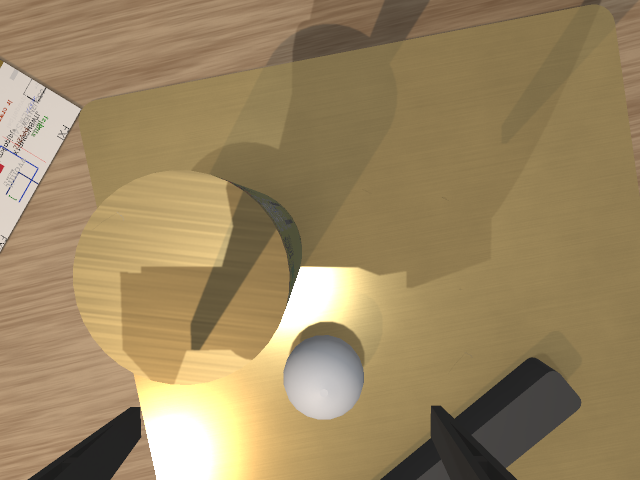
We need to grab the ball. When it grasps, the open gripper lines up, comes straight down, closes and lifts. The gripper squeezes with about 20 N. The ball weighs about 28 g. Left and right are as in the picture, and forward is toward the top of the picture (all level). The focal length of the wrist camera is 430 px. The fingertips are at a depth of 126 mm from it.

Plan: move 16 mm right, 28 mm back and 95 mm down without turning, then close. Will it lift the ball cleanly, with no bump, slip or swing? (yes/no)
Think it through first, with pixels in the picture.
Open fingertips: (249, 384) and (413, 384)
Their height above the table: 38 mm
Way in: clear.
The fingers overlap it by 6 mm from their tips.
They meet a corner or a slope.
That's too steep for friction to hold.
Answer: no
